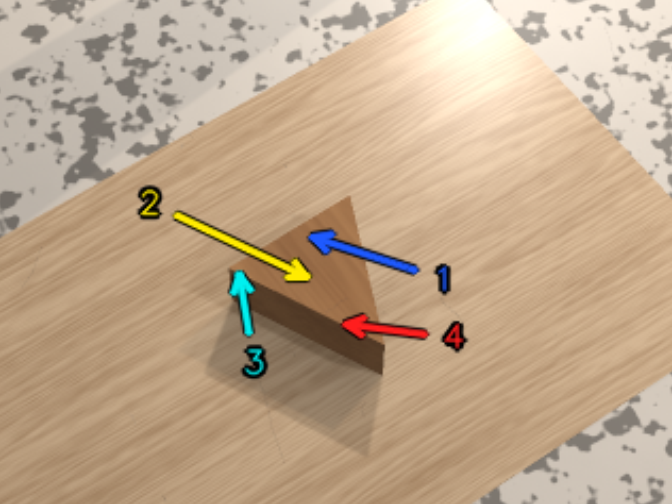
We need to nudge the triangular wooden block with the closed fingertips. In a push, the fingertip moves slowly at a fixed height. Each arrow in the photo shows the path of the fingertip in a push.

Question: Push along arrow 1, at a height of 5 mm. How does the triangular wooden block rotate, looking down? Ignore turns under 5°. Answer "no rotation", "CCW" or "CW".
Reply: CCW
